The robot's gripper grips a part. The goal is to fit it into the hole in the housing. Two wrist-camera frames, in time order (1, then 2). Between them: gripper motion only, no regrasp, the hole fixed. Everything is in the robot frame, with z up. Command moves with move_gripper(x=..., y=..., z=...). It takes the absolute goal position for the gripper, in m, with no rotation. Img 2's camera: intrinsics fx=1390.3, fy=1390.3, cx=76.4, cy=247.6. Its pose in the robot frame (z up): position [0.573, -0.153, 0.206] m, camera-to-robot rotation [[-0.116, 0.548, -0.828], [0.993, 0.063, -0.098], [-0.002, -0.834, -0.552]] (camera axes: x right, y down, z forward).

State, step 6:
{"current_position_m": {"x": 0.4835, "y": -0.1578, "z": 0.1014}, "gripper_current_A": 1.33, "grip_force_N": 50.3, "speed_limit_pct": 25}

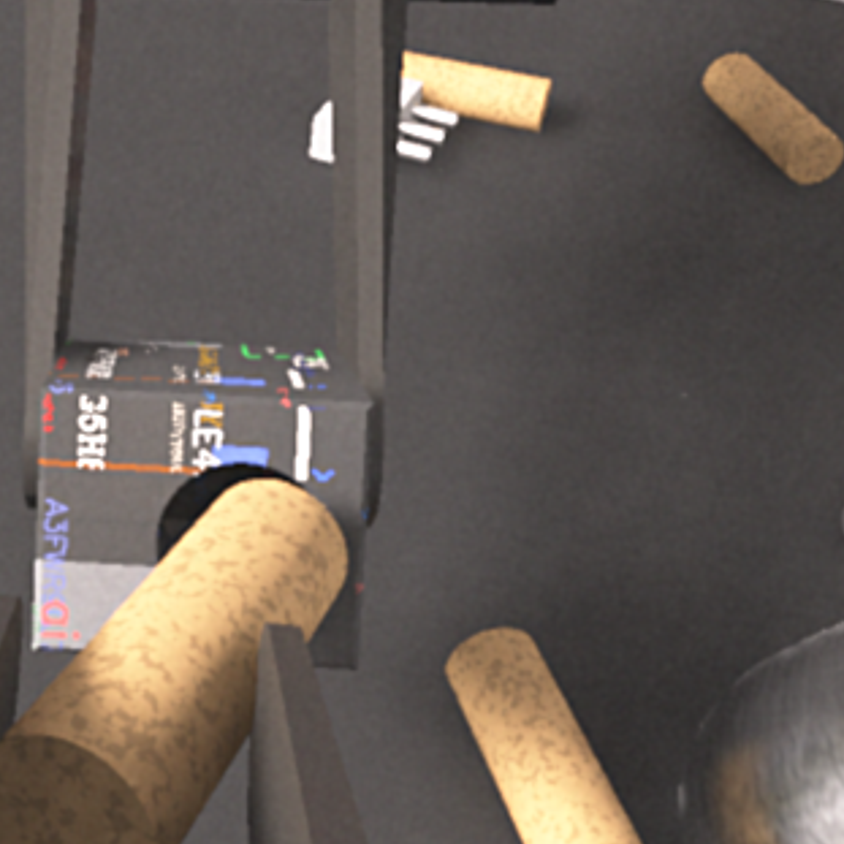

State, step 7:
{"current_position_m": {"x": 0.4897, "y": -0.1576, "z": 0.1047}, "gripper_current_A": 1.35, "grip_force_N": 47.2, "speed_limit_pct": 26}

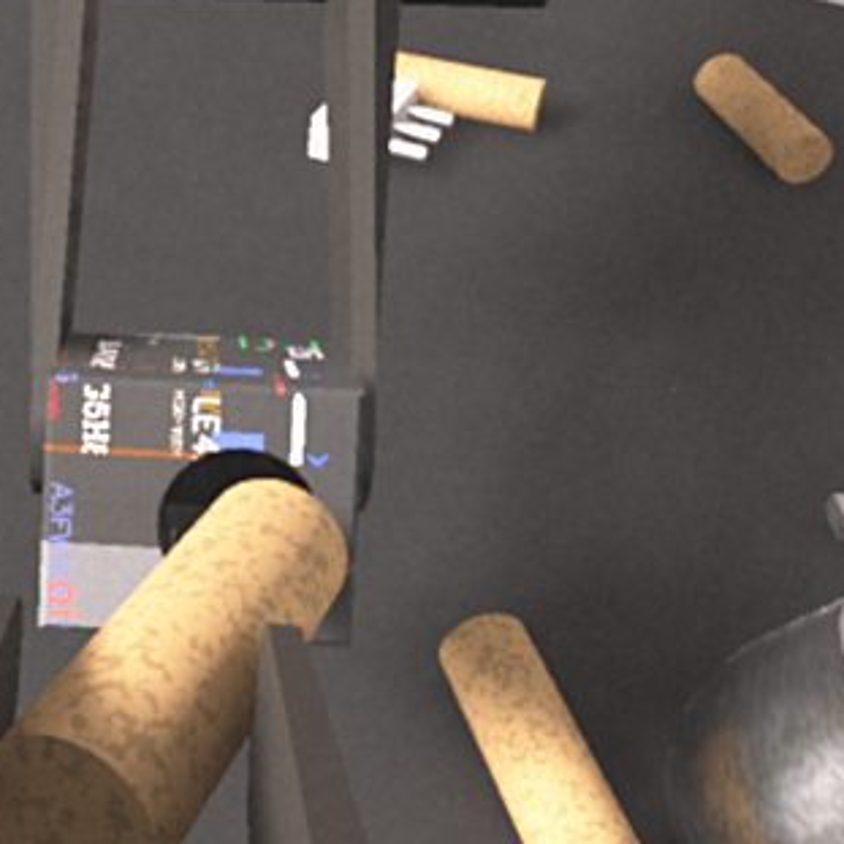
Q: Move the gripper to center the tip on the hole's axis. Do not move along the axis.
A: move_gripper(x=0.4905, y=-0.1609, z=0.1034)
